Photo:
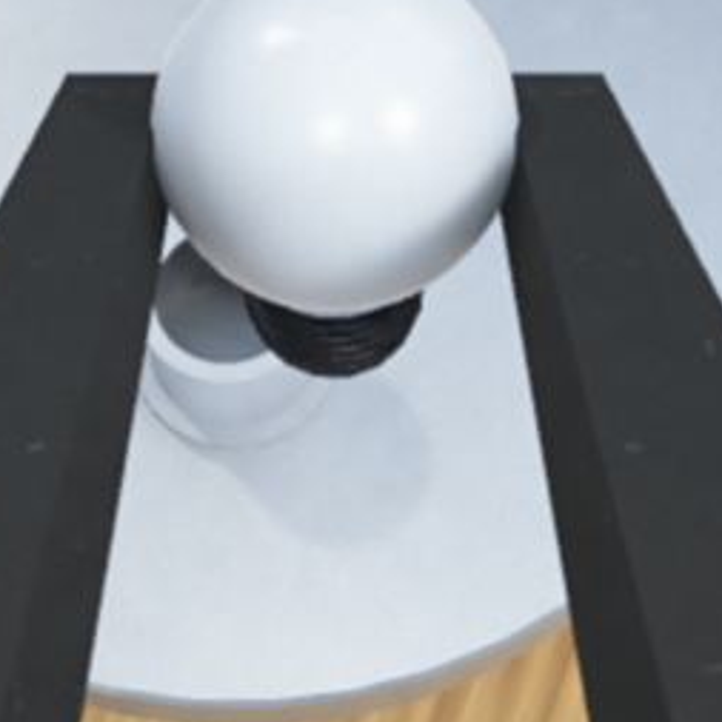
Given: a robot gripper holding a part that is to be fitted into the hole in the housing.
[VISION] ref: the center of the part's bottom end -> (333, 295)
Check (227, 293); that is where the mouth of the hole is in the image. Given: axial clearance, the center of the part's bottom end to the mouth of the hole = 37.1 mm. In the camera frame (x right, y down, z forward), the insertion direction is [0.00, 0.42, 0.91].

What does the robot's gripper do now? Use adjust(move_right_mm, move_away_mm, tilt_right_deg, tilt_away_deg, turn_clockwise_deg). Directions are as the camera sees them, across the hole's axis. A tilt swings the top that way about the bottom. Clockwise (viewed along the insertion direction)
adjust(-9.2, 15.7, 0, 0, 0)

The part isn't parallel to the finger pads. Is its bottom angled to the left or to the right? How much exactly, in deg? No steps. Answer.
0°
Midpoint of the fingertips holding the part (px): (334, 121)
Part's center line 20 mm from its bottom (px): (334, 187)
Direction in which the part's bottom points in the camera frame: [0.00, 0.42, 0.91]
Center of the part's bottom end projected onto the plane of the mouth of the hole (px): (333, 435)
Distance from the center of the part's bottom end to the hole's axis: 18.2 mm
